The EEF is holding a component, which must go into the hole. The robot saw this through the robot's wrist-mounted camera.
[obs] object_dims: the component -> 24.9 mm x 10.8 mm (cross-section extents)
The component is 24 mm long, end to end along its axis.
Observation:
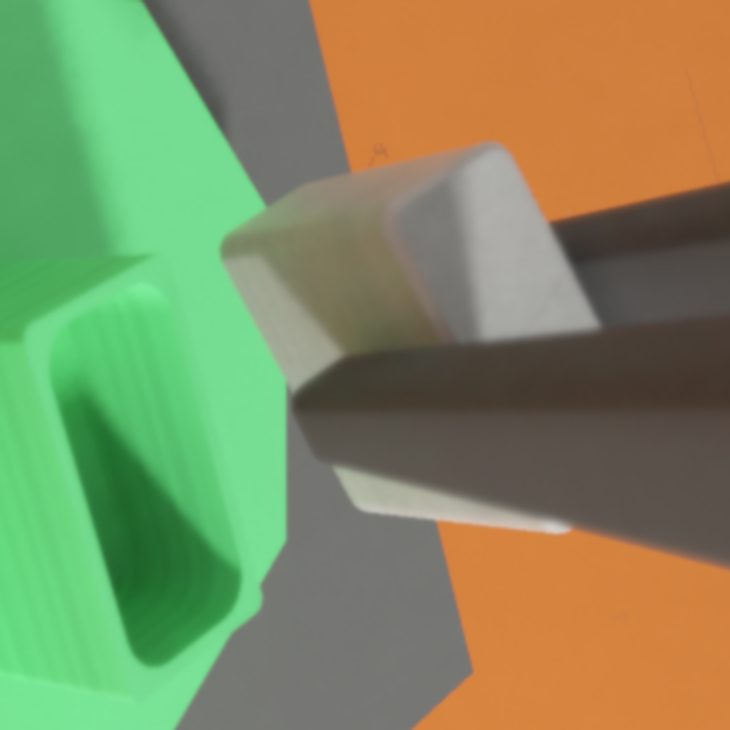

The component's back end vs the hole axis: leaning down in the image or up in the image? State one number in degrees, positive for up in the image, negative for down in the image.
0
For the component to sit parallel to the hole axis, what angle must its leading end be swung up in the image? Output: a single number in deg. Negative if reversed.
0
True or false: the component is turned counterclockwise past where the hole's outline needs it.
True
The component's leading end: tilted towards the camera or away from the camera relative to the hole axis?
away
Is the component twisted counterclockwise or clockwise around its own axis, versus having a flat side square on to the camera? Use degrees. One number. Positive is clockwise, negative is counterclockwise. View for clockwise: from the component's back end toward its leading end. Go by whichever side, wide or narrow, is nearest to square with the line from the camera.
-28
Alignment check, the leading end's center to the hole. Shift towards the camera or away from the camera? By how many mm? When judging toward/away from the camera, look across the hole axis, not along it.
towards, 13 mm
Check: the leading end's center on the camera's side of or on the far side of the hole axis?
far side
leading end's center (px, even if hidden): (337, 347)
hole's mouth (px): (150, 476)
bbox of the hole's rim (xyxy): [37, 269, 251, 685]
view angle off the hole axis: 48 degrees
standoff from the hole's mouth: 7 mm
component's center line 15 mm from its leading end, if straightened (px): (513, 346)
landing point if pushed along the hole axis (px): (261, 348)
